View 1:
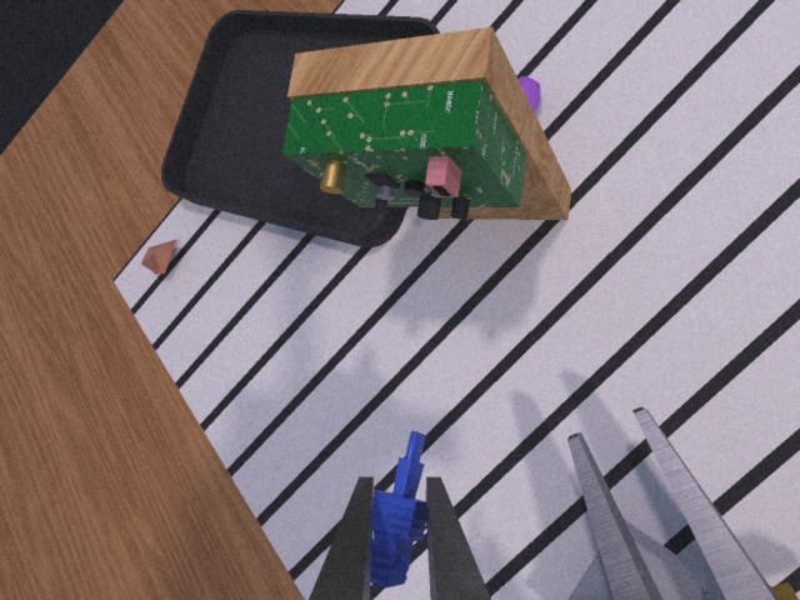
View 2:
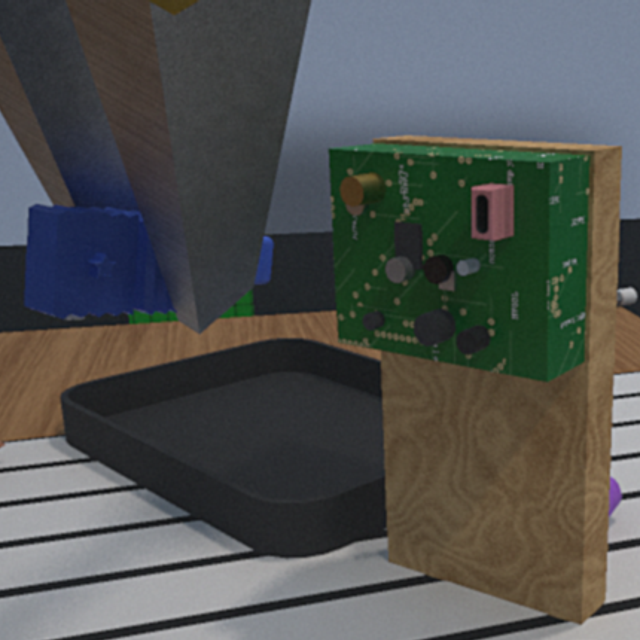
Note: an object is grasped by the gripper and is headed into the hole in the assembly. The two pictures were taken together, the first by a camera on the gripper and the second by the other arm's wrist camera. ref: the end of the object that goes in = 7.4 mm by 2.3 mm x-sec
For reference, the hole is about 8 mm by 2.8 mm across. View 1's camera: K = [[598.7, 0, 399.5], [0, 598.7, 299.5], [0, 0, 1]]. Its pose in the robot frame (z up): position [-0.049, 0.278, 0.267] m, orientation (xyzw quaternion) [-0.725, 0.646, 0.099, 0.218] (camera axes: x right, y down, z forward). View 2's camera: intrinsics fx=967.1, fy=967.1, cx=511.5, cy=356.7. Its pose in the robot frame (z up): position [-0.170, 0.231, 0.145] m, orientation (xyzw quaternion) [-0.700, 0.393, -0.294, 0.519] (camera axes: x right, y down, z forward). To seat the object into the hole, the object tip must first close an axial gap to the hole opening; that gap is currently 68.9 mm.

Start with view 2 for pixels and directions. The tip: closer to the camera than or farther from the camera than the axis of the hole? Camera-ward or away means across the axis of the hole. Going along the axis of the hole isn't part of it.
Closer
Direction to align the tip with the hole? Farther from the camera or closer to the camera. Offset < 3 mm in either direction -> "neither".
Farther
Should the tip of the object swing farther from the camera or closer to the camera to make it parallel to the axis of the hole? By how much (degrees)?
1.1 deg closer
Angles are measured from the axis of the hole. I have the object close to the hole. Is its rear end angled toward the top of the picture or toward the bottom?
Top
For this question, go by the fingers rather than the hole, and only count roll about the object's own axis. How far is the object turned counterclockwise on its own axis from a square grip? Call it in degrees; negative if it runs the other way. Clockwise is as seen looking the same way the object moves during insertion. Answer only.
+20.8
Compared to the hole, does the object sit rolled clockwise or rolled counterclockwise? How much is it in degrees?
3.1 deg clockwise
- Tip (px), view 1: [418, 432]
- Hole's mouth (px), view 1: [441, 191]
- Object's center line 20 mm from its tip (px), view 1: [401, 509]
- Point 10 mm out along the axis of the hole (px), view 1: [437, 224]
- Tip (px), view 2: [266, 260]
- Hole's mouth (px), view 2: [482, 214]
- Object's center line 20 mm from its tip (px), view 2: [161, 260]
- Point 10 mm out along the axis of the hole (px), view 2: [456, 220]
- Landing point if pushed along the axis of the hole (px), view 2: [497, 208]
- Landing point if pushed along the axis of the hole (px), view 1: [452, 189]
